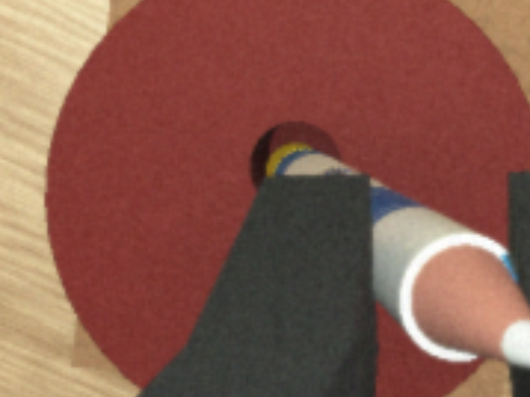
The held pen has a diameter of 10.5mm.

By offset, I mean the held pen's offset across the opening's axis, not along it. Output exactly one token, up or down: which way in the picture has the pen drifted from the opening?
down
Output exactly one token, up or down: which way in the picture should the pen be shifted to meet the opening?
up
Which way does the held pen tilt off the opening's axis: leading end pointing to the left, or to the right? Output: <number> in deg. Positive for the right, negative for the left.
-12
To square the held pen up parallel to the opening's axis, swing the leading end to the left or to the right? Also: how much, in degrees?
right, 12°
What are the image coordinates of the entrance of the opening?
(296, 167)
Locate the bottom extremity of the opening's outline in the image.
(296, 213)
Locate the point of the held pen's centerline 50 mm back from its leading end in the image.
(342, 208)
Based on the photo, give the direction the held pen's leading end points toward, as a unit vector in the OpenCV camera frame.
[-0.28, -0.09, 0.96]
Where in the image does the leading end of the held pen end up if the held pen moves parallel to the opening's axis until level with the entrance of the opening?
(296, 171)
